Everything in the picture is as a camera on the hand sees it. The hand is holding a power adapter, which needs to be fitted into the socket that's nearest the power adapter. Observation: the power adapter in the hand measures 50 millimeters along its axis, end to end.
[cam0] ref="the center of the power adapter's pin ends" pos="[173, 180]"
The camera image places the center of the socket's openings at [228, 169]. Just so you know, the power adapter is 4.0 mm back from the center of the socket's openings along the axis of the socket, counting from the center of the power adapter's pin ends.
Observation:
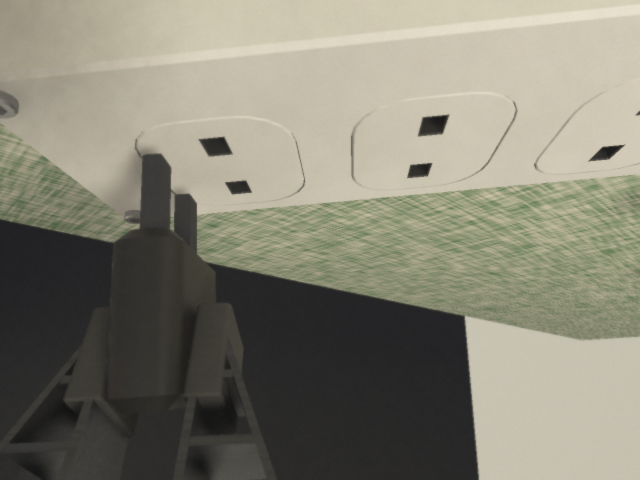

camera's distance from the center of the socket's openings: 11.9 cm
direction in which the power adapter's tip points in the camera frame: [-0.07, -0.96, 0.28]
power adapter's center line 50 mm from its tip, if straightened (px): [166, 405]
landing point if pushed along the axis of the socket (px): [173, 165]

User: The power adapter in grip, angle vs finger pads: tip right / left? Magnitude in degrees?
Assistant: left, 1.8°

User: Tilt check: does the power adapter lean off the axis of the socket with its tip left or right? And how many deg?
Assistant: left, 0.4°

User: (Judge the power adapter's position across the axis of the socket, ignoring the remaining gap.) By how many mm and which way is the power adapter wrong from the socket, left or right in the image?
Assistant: 12.9 mm left

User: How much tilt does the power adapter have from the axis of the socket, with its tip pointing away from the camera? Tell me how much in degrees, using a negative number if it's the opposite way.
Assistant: -1.6

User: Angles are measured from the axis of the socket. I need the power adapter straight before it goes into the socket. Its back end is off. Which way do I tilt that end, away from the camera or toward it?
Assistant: Toward the camera.

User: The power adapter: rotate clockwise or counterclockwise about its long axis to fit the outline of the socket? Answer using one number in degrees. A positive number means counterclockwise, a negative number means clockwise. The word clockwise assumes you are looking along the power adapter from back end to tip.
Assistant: +3.5

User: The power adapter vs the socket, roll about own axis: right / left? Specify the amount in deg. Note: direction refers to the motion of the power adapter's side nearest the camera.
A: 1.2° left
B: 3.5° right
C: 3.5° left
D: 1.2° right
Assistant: B

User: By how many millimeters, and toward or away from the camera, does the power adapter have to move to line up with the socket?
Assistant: 0.9 mm away from the camera.

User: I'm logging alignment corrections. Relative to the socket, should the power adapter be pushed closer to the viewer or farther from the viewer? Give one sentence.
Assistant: It should be pushed farther from the viewer.
